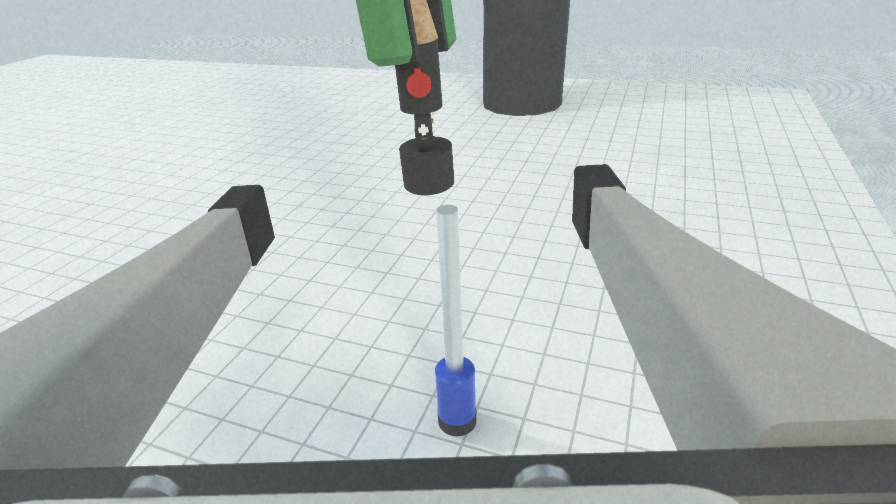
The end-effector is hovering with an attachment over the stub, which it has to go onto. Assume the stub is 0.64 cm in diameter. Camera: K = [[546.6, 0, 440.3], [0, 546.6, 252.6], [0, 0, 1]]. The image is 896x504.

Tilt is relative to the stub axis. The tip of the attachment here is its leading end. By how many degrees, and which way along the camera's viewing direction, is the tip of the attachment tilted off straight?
2° away from the camera
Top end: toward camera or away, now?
toward
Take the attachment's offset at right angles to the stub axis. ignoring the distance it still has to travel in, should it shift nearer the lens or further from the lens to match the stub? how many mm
nearer the lens, 3.3 mm
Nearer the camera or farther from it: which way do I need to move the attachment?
Nearer the camera.
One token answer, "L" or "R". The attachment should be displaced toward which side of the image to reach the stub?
R
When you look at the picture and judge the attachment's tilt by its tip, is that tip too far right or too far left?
The tip is too far right.
